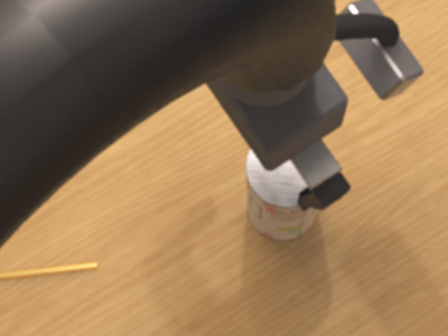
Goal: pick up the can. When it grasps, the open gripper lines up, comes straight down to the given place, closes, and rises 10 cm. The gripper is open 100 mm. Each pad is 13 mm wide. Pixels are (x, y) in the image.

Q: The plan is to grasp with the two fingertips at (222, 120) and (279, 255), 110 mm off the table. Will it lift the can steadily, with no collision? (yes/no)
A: no
